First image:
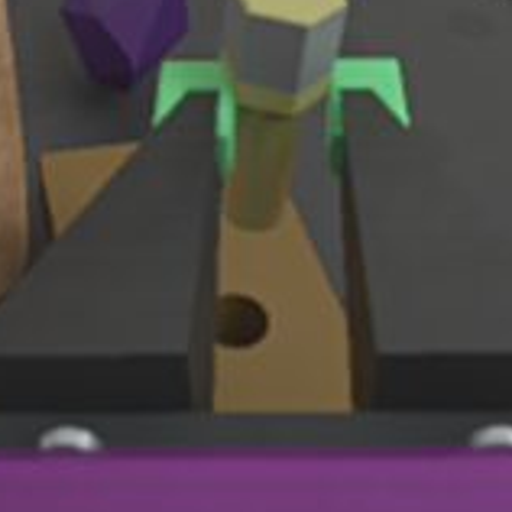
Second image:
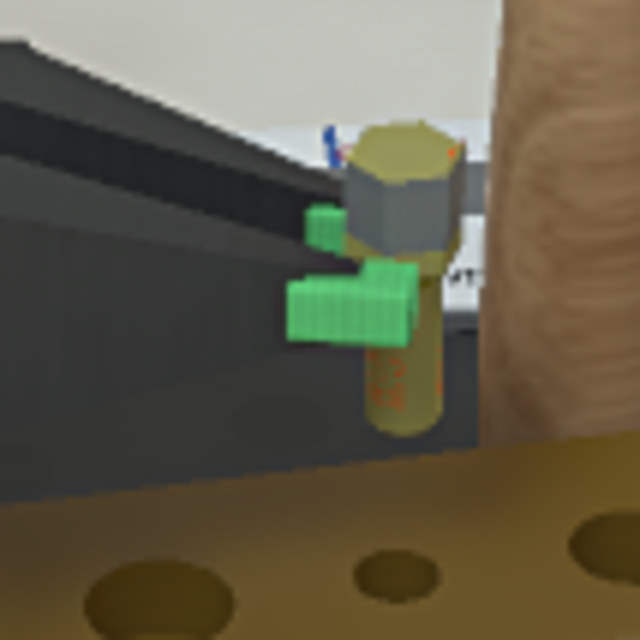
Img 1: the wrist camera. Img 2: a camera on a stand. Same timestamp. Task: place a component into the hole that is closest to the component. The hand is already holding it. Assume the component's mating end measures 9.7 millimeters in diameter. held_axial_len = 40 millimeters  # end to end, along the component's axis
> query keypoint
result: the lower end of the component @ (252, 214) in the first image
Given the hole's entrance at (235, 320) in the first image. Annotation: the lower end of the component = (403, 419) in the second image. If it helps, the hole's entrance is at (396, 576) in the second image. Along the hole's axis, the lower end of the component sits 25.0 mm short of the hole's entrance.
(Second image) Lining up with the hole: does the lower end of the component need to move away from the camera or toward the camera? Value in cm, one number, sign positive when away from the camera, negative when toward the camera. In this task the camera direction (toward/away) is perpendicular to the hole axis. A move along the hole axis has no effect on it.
0.0
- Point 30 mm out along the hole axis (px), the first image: (255, 193)
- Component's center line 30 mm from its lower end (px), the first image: (277, 55)
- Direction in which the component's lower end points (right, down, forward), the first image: [-0.12, 0.76, 0.64]
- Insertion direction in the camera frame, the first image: [-0.12, 0.76, 0.64]
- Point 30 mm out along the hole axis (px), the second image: (398, 386)
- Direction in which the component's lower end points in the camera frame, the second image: [0.02, 0.85, 0.52]
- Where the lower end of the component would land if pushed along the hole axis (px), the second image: (401, 576)
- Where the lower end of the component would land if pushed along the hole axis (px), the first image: (235, 317)
